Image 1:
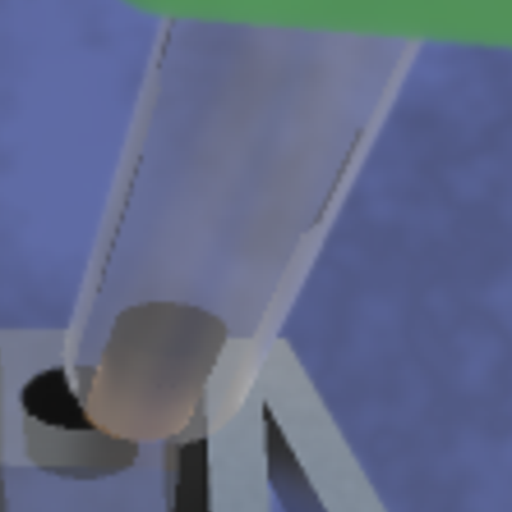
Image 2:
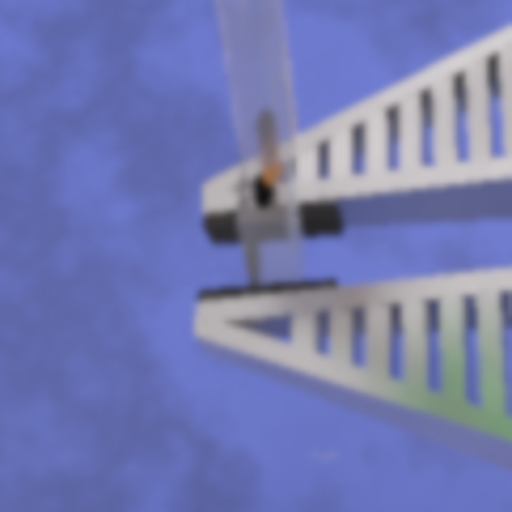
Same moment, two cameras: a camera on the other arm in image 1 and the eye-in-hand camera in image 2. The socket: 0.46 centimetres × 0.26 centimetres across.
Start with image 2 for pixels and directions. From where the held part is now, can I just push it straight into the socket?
Not yet. Tilt the held part's back end 7 degrees nearer to the camera, pivoting on its tip. Move the held part 1.3 mm to the left and 1.9 mm nearer to the camera. Then push it straight in.

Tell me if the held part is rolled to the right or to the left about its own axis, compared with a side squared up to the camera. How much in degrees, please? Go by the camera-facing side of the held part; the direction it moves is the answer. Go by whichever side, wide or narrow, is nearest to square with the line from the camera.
Hard to tell from this view: somewhere between 34 degrees left and 4 degrees left. A closer look or another angle would help.
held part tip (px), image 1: (136, 416)
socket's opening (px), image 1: (80, 397)
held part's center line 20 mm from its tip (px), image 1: (224, 192)
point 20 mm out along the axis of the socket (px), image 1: (76, 172)
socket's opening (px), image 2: (263, 190)
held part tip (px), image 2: (272, 170)
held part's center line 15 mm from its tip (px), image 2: (261, 87)
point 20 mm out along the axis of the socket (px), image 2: (247, 98)
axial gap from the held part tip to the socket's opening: 0.3 mm
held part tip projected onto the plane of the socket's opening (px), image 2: (272, 172)
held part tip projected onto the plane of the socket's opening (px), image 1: (136, 419)

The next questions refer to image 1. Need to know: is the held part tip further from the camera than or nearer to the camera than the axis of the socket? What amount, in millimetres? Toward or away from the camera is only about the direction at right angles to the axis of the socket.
nearer, 0.8 mm
